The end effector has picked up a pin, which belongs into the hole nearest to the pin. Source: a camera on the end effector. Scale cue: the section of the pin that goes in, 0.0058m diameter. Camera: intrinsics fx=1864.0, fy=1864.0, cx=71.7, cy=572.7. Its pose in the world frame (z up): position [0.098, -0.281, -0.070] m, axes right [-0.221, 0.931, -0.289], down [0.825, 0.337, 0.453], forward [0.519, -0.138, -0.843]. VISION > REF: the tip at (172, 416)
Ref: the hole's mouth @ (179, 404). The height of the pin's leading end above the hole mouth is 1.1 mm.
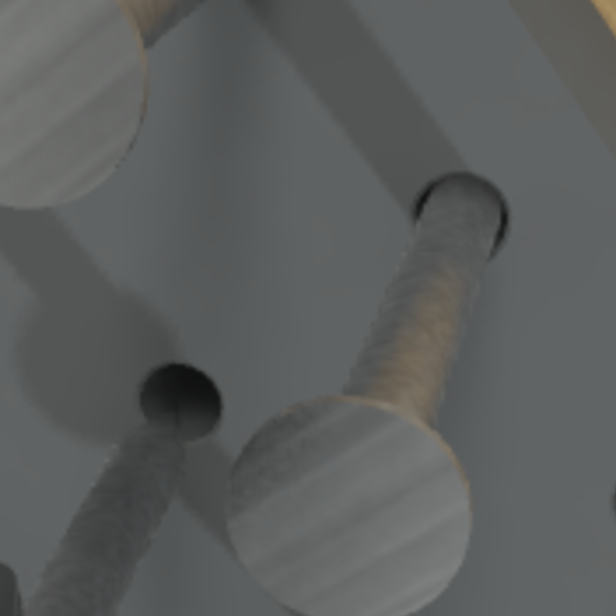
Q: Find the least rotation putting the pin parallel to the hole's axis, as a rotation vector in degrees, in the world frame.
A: [2, 1, 0]
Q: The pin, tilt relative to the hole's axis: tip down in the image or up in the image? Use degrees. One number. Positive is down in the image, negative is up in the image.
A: 0
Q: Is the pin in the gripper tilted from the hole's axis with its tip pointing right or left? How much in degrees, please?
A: Left, 2 degrees
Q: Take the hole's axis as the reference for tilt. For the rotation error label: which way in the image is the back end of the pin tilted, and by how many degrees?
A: Right, 2°
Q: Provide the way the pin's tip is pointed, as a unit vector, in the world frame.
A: [0.02, -0.04, -1.00]
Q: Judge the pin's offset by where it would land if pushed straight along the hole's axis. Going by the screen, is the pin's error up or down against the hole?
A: The error is down on the screen.
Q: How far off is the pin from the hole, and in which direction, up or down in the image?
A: 1 mm down
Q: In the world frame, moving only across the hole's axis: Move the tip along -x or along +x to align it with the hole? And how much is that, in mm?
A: -x, 1 mm
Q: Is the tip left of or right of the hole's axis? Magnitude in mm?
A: 0 mm
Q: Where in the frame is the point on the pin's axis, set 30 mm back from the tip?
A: (84, 584)
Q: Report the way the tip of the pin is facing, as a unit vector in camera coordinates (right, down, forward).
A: [0.25, -0.45, 0.86]
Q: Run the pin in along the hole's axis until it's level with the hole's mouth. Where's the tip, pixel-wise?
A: (175, 411)
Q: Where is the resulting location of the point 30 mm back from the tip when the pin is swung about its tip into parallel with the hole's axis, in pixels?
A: (65, 584)
